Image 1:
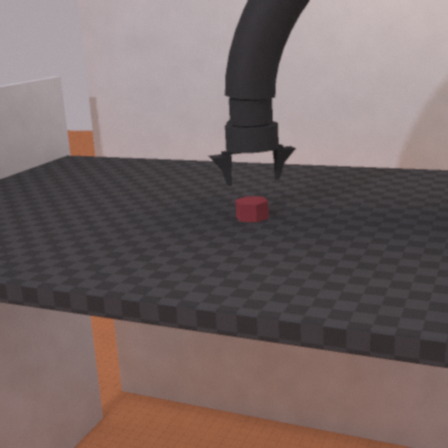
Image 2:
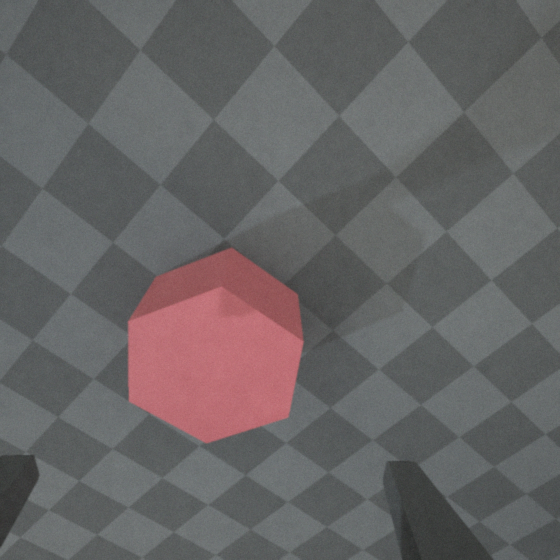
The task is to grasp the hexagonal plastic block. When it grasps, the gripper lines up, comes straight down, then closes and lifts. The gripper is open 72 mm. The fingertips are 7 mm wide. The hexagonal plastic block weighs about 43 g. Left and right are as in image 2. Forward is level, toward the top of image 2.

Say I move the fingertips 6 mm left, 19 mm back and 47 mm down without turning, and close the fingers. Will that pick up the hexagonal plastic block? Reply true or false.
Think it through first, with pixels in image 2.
Open fingertips: (108, 389) and (326, 393)
Their height above the table: 9 mm
Way in: clear.
The fingers overlap it by 18 mm from their tips.
They meet a corner or a slope.
That's too steep for friction to hold.
Answer: false

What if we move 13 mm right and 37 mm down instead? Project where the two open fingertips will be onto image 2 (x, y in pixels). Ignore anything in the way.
(149, 358) and (398, 364)

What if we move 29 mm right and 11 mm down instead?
(189, 422) and (495, 428)
